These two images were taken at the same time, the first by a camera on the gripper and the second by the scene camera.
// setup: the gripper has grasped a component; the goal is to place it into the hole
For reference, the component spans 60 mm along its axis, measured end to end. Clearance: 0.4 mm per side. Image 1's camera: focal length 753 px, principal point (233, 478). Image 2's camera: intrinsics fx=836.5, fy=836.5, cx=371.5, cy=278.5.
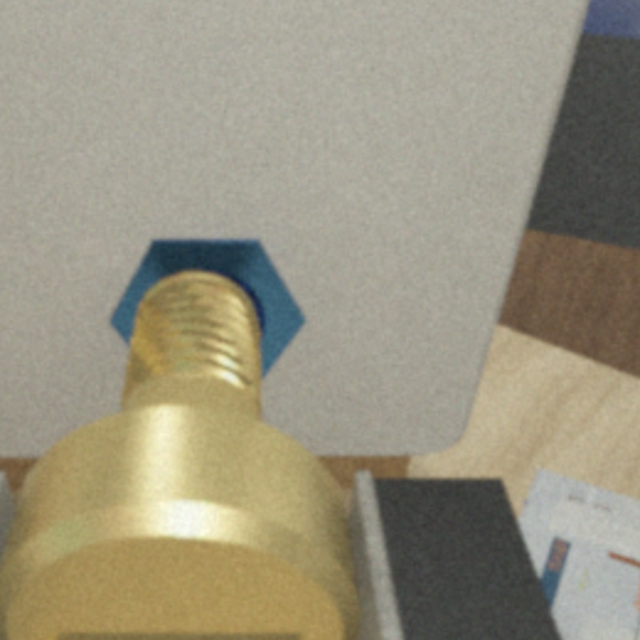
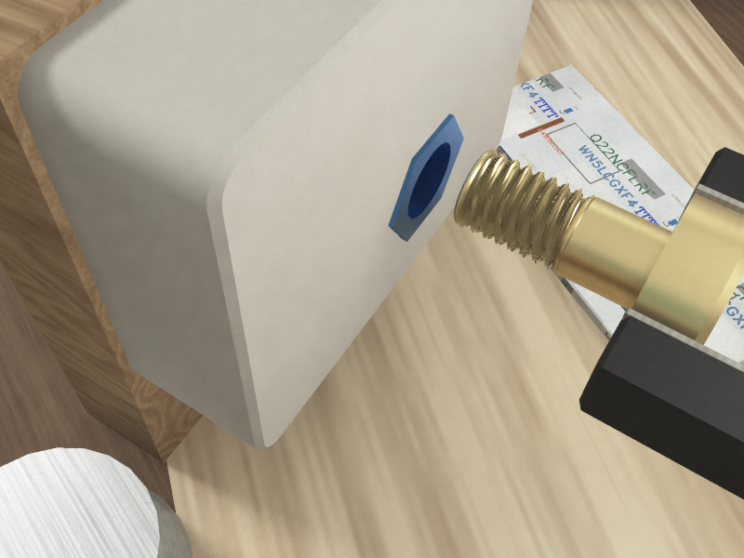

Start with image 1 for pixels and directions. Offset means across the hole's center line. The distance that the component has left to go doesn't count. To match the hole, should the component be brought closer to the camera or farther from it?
Farther

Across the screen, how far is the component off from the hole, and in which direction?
1.7 mm to the left
